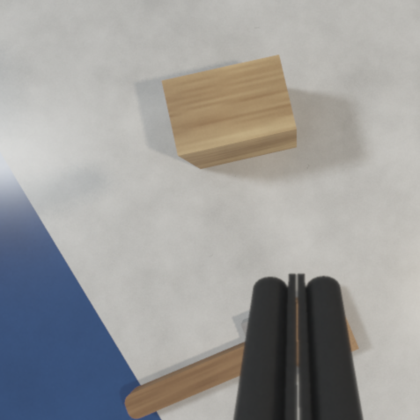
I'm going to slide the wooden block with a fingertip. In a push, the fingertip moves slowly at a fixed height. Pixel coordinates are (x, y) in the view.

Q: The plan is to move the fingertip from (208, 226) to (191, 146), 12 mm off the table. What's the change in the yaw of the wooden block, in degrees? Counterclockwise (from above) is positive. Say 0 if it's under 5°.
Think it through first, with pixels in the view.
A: In the view, it goes mostly up.
The center of mass is at (236, 117). Projected to the push's height, it's at (239, 123).
The push's line passes left of the center of mass.
Pushing up, left of the center of mass, turns it clockwise.
Answer: -18
